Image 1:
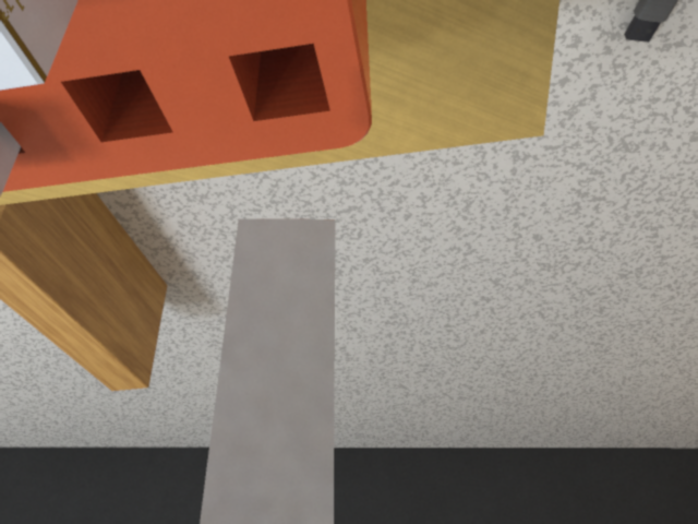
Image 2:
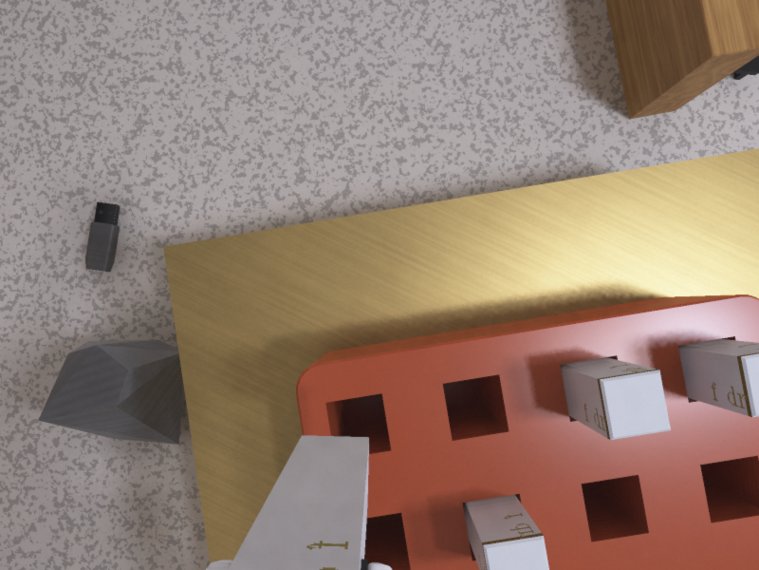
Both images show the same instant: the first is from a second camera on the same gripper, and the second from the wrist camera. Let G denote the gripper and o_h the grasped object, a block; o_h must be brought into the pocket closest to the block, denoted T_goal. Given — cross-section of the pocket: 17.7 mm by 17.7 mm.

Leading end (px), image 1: [289, 246]
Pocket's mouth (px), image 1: [281, 84]
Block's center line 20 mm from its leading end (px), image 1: [283, 348]
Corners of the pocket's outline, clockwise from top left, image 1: [228, 56], [313, 43], [330, 110], [253, 121]
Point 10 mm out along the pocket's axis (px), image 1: [279, 116]
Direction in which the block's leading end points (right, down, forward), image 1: [-0.01, -0.81, 0.59]
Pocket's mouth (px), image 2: [358, 426]
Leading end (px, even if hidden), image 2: [334, 469]
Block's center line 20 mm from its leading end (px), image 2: [326, 501]
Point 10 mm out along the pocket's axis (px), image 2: [356, 433]
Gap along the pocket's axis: 43 mm
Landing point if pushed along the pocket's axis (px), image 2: [346, 428]
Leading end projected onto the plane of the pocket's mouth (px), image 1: [298, 82]

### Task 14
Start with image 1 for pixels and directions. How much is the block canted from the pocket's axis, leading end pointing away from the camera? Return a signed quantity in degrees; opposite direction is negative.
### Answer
1

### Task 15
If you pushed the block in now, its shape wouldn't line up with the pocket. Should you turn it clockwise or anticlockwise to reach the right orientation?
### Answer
Turn it anticlockwise.

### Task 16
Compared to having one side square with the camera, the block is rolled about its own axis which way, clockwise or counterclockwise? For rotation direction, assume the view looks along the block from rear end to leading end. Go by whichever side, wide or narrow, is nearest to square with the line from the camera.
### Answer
Counterclockwise

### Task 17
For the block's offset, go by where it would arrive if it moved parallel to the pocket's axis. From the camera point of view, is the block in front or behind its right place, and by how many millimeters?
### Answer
In front, 1 mm

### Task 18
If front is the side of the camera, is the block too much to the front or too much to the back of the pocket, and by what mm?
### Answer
Too much to the front, 1 mm.
